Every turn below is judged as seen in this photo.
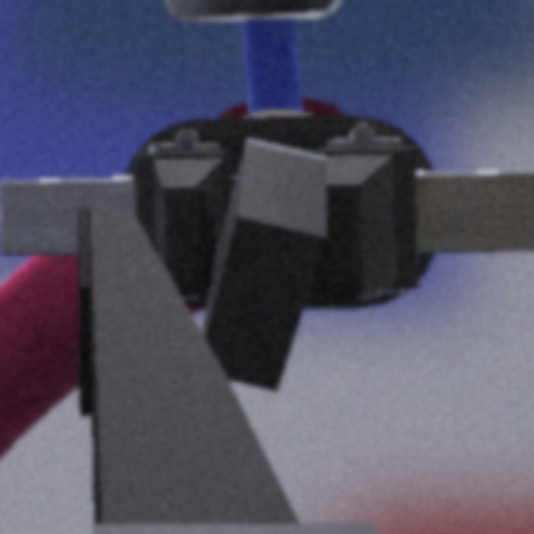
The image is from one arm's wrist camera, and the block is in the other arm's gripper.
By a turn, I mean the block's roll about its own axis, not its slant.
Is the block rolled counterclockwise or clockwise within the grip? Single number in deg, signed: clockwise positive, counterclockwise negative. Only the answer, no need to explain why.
16
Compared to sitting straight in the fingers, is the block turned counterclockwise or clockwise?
clockwise
